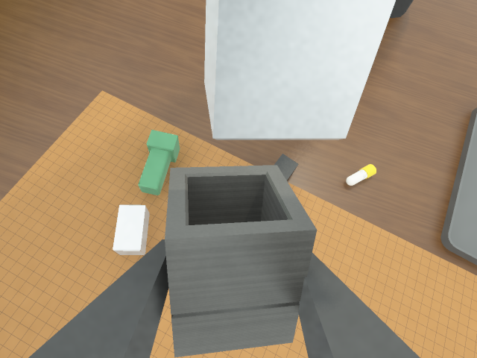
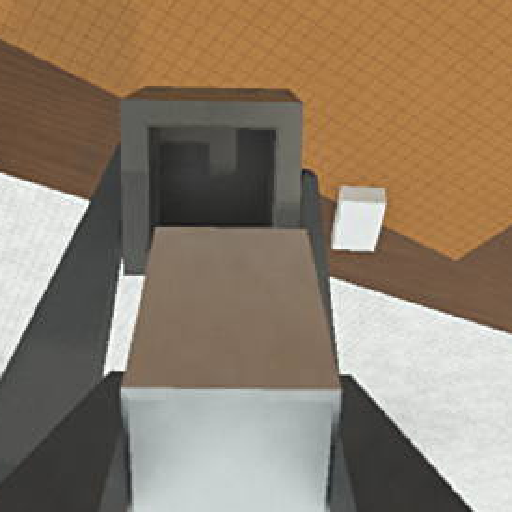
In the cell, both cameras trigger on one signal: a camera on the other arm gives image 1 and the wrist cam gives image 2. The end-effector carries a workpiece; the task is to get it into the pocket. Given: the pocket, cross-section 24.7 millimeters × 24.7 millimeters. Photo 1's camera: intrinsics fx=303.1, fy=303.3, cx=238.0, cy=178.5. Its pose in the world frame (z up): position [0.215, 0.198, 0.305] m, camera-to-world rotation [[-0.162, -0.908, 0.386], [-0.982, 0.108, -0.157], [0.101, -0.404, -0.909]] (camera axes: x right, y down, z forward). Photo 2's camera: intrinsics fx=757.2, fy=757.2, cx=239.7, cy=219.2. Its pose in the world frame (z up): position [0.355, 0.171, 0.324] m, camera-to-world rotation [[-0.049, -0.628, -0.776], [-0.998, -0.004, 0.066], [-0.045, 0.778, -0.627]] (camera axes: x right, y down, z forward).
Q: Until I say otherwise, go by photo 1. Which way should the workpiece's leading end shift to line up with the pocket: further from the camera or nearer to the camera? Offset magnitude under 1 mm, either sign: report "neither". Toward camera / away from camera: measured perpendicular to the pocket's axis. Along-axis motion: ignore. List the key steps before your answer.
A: Tip at (266, 111), pocket at (232, 194)
Gap along the axis ≈ 26.6 mm
Pushed straight in, it lands at (256, 217)
Its miss has a component of 21.5 px nearer to the camera
Scale that way ≈ 2.1 px/mm
Offset = 21.5 / 2.1 = 10.2 mm
So: further

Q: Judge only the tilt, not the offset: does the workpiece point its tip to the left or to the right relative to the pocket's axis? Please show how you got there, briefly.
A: Tip at (266, 111)
10 mm back along its center line: (274, 61)
If it were straight, that would be at (271, 59)
The difference has a component of 2.8 px to the right
At about 5.36 px/mm, that's 2.8 / 5.36 = 0.5 mm
Its back end leans asin(0.5 / 10) = 3° that way, so its tip points to the left
So: left

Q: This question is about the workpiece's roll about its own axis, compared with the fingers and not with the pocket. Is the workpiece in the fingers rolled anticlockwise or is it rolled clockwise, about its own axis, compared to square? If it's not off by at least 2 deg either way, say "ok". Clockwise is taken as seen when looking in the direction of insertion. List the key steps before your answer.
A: Across its tip, its midline runs from (212, 110) to (317, 111)
Square in the fingers, that would run from (212, 110) to (317, 111)
So it's rolled about 0°
So: ok

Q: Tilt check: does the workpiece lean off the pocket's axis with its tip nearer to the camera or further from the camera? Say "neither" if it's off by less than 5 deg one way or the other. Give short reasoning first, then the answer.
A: Tip at (266, 111)
10 mm back along its center line: (274, 61)
If it were straight, that would be at (271, 59)
The difference has a component of 1.3 px nearer to the camera
At about 0.72 px/mm, that's 1.3 / 0.72 = 1.8 mm
Its back end leans asin(1.8 / 10) = 10° that way, so its tip points further from the camera
So: further

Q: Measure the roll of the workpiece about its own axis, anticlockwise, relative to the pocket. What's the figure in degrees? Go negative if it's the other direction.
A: 0

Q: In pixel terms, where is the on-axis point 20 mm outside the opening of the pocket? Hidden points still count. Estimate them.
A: (236, 124)

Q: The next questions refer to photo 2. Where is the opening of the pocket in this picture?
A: (211, 191)

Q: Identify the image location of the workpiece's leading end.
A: (229, 290)

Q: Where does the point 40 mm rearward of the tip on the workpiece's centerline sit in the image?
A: (229, 460)

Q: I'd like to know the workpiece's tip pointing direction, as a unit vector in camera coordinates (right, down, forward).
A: [-0.01, -0.41, 0.91]

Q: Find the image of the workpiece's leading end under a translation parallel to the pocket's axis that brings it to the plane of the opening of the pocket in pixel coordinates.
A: (231, 247)

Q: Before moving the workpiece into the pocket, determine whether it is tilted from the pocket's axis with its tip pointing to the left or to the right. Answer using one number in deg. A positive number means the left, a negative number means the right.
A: 0

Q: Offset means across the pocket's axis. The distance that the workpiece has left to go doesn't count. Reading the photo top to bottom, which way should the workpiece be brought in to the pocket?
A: Toward the top

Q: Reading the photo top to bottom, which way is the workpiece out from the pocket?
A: Toward the bottom
